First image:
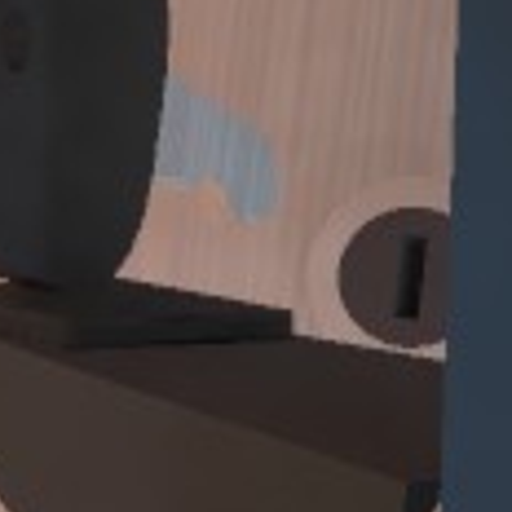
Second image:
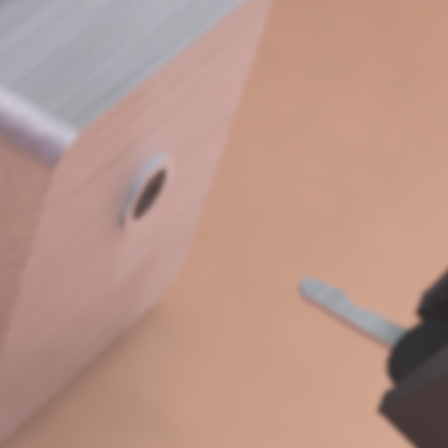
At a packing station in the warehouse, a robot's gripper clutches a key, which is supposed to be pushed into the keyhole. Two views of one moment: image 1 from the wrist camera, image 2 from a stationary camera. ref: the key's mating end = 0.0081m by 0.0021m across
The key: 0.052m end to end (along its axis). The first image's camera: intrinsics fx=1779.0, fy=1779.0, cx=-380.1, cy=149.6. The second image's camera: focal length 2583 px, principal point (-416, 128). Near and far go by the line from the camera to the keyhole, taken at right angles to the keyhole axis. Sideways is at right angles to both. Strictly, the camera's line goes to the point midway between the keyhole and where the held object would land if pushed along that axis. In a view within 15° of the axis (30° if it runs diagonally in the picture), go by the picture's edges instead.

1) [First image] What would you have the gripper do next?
It's lined up and straight, so guide it straight in.
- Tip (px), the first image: (265, 195)
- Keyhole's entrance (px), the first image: (410, 276)
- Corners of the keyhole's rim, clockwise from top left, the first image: (403, 234), (427, 236), (418, 320), (393, 317)
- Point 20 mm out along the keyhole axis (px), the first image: (345, 240)
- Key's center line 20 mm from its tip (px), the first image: (167, 139)
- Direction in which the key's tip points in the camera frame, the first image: [0.63, 0.22, 0.75]
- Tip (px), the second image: (301, 282)
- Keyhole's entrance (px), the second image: (149, 194)
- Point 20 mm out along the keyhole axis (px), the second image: (223, 237)
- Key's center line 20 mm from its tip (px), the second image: (379, 328)
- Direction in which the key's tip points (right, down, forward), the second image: [-0.74, -0.48, 0.46]
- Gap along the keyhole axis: 40.4 mm
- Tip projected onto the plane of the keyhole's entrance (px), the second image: (149, 194)
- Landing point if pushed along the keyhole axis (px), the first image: (410, 277)
